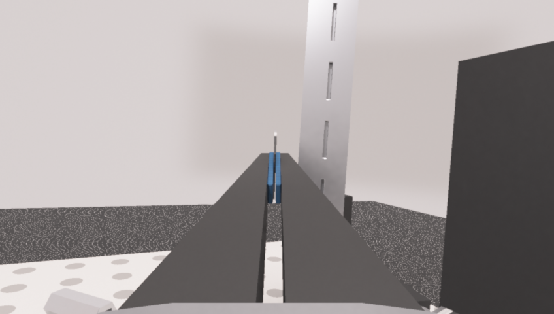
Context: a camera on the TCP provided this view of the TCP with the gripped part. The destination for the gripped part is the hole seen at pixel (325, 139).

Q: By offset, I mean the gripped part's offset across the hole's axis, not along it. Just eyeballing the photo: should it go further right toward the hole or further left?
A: It should go further right.
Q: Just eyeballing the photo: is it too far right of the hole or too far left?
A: It's too far left.
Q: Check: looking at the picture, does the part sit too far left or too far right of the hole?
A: Too far left
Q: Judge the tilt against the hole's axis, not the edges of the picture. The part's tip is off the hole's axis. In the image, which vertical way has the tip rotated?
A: Up
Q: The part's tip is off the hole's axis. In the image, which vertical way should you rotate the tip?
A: Down
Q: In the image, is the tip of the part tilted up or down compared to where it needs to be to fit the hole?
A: up
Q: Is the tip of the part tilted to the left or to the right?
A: The tip is tilted to the left.
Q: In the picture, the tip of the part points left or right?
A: left
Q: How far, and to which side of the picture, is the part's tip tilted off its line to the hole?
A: 7.0° to the left
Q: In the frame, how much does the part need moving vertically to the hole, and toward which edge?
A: 5.3 mm, toward the top edge
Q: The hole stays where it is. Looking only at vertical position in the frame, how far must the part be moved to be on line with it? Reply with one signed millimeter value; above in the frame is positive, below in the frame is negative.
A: +5.3 mm
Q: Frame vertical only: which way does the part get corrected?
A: Toward the top
